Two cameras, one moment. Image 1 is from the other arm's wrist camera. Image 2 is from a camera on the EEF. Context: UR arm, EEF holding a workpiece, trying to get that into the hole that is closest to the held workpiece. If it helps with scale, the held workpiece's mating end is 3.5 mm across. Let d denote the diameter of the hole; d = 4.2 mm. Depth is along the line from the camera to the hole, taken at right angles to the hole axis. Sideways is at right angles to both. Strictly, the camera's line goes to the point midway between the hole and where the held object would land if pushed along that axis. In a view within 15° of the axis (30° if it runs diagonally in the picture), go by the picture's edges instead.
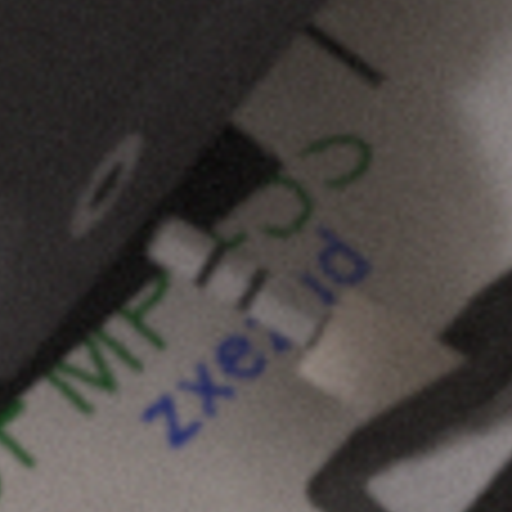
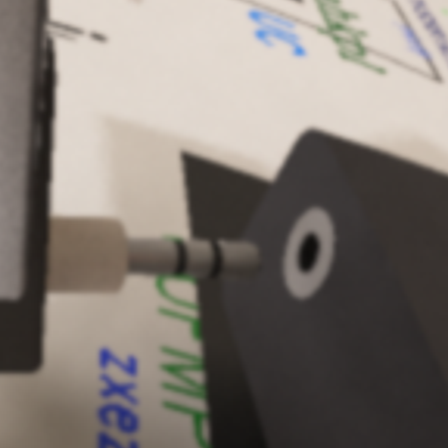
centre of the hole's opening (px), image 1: (105, 185)
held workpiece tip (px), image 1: (155, 233)
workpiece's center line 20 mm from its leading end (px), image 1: (396, 374)
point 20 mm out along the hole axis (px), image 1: (340, 332)
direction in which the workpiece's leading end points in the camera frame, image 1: [-0.84, -0.51, 0.19]
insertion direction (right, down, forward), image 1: [-0.78, -0.53, 0.34]
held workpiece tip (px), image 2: (255, 262)
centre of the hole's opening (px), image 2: (308, 253)
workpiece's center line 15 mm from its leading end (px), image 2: (103, 255)
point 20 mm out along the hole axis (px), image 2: (110, 206)
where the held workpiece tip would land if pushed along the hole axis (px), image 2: (297, 272)
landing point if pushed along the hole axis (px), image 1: (104, 201)
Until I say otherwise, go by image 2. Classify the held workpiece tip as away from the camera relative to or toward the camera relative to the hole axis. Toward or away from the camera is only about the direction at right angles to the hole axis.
away
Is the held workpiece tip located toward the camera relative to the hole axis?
no
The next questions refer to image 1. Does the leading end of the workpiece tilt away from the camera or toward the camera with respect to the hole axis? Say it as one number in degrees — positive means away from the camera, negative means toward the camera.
-9
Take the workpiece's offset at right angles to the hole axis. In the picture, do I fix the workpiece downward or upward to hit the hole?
Fix it upward in the picture.
